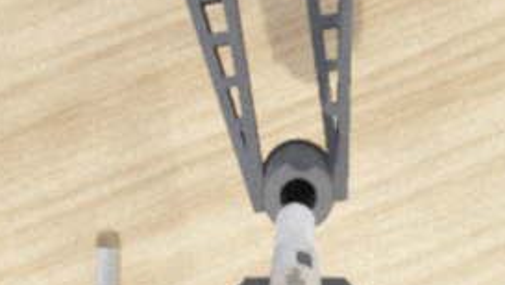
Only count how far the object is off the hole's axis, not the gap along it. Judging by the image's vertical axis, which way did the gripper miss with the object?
Down
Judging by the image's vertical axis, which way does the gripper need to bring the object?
Up
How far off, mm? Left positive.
0.8 mm
